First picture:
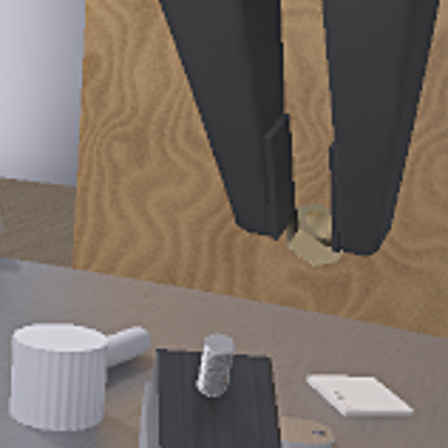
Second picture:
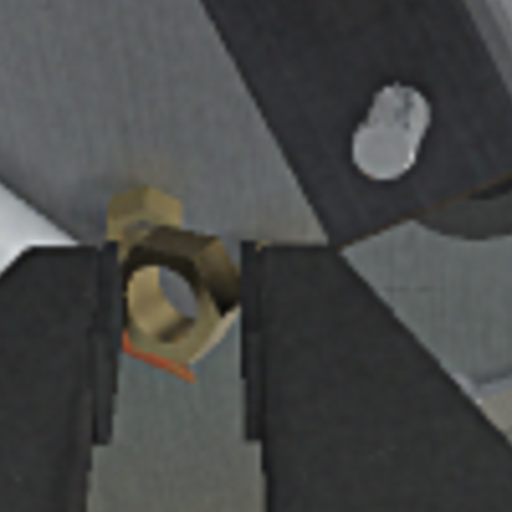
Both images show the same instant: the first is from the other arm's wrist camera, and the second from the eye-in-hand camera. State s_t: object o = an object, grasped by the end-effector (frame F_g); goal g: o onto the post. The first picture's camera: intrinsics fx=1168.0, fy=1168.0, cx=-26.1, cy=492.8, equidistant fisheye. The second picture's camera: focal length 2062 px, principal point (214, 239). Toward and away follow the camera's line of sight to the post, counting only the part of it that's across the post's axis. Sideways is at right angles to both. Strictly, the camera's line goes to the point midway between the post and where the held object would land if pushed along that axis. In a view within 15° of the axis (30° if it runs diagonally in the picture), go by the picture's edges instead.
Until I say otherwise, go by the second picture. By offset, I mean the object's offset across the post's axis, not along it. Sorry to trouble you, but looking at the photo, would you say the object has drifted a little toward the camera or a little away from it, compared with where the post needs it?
away

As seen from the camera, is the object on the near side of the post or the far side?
far

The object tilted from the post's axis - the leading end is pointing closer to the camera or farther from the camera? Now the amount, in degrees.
Closer, 9 deg

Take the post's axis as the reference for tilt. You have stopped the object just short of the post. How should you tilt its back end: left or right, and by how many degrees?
Right, 14°

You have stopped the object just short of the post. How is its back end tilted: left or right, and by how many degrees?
Left, 14°
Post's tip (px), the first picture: (220, 343)
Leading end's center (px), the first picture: (310, 244)
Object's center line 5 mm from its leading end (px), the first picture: (322, 225)
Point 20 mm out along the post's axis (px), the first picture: (235, 261)
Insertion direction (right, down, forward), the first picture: [0.01, 0.64, 0.77]
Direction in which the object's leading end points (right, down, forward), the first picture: [-0.24, 0.52, 0.82]
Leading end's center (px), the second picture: (192, 282)
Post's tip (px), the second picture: (382, 151)
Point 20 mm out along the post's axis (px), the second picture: (347, 225)
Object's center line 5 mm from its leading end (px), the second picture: (162, 304)
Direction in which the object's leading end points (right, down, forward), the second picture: [0.48, -0.35, 0.80]
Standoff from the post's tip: 27.4 mm
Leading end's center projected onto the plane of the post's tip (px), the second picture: (257, 174)
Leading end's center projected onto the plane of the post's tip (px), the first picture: (283, 358)

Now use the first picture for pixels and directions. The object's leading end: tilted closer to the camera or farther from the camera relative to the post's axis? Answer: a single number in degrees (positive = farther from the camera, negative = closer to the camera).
3

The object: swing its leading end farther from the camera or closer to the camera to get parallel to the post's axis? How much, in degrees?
Closer, 3 deg
